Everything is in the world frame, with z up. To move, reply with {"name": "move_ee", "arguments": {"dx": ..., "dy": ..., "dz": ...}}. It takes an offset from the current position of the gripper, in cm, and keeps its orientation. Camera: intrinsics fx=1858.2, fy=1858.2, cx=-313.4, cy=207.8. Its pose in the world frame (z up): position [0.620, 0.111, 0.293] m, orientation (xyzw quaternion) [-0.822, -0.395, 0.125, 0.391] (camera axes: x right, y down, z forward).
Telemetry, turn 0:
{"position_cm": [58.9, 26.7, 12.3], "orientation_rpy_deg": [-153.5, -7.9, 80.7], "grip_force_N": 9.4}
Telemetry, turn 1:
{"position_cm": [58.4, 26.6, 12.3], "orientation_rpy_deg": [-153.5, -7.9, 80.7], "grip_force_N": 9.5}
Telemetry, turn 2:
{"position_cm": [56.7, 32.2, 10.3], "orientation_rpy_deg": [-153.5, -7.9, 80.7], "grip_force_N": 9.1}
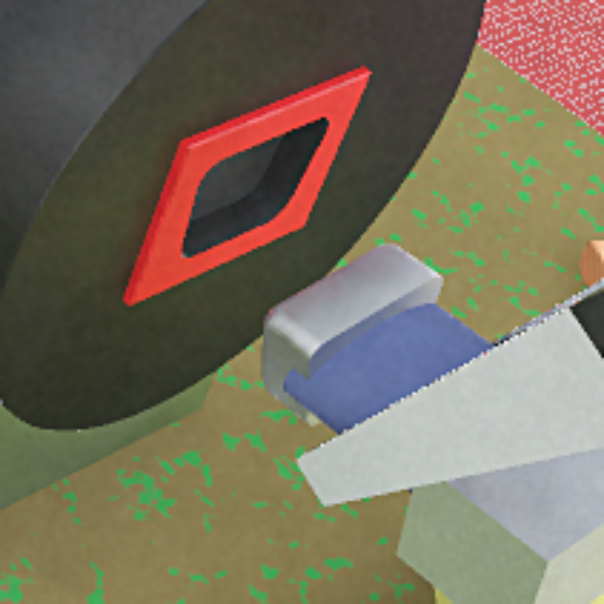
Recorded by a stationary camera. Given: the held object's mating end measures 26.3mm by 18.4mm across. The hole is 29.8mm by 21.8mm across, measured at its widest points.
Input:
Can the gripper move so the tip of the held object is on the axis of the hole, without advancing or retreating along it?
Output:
{"name": "move_ee", "arguments": {"dx": 0.2, "dy": 1.3, "dz": -0.1}}
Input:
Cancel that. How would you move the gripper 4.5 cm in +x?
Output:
{"name": "move_ee", "arguments": {"dx": 4.5, "dy": 0.0, "dz": 0.0}}
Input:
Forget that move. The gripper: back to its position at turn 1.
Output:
{"name": "move_ee", "arguments": {"dx": 1.7, "dy": -5.6, "dz": 2.0}}
